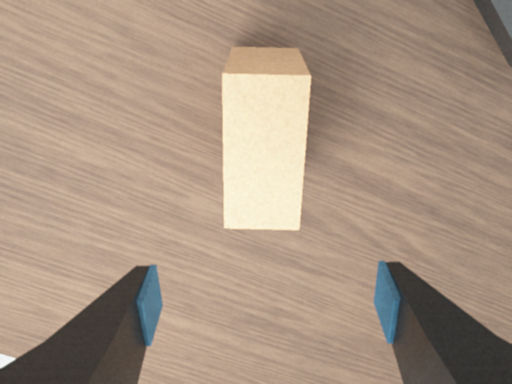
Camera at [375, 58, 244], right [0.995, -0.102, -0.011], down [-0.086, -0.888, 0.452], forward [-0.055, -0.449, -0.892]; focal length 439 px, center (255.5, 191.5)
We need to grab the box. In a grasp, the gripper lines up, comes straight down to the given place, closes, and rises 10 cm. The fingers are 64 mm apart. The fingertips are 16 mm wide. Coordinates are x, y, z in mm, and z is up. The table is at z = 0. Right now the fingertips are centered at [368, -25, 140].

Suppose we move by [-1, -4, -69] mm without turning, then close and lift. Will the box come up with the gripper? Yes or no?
No

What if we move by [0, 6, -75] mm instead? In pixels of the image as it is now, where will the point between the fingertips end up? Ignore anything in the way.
[263, 164]

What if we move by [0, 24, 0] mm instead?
[259, 214]

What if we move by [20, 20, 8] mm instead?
[338, 236]

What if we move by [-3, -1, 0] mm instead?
[258, 286]
